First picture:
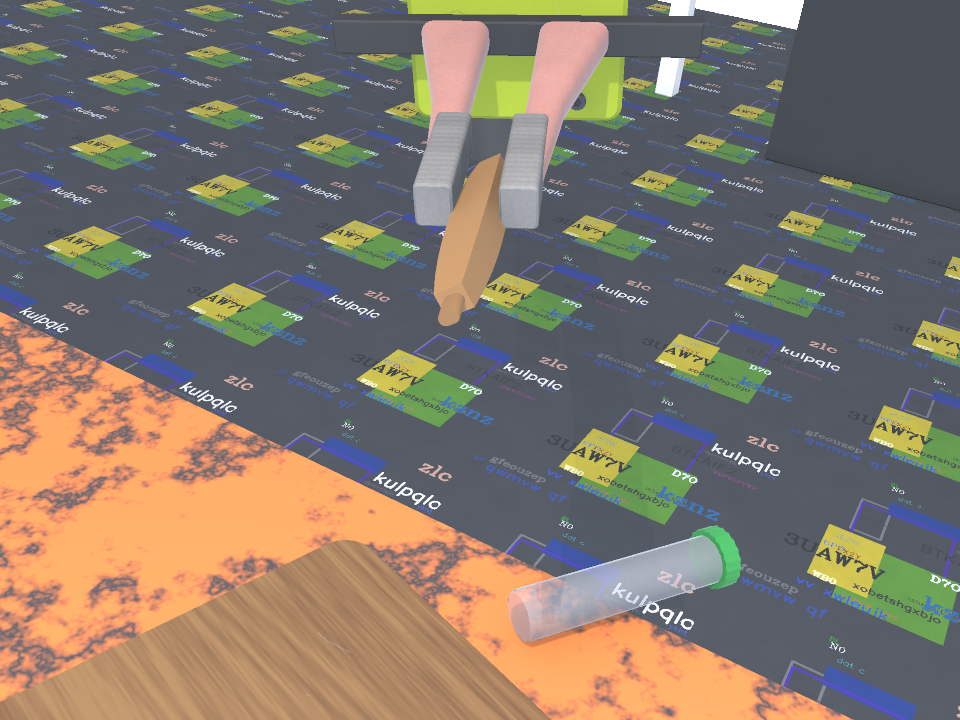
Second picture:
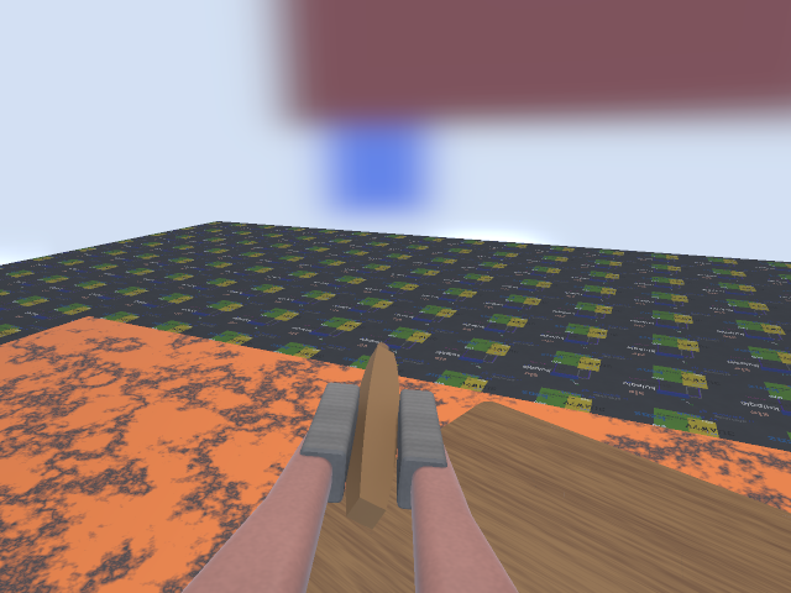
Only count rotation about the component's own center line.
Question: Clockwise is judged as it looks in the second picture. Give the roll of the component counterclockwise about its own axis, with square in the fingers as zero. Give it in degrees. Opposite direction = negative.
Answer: -25.4

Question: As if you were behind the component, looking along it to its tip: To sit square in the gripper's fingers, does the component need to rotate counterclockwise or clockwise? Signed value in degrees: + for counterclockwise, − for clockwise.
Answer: 25.4

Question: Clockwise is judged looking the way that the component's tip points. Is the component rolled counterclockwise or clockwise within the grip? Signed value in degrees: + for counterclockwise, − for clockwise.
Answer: -25.4

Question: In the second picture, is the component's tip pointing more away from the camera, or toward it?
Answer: away

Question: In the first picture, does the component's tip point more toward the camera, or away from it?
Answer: toward
